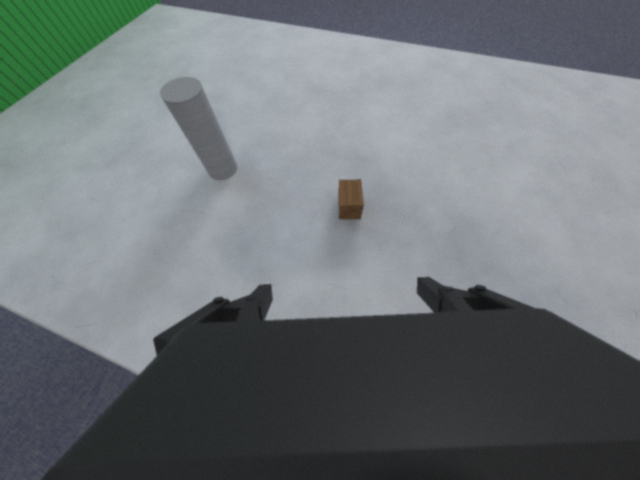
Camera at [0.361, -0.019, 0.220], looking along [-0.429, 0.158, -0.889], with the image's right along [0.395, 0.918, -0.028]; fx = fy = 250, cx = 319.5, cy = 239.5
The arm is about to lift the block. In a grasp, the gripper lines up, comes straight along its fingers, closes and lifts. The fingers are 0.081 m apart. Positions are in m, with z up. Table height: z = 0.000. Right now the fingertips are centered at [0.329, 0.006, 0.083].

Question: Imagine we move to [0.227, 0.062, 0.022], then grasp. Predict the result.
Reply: It's held firmly, and lifts cleanly.

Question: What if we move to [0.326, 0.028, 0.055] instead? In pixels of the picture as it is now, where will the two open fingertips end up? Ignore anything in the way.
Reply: [311, 286] and [430, 281]

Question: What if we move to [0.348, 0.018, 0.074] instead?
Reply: [306, 318] and [448, 312]
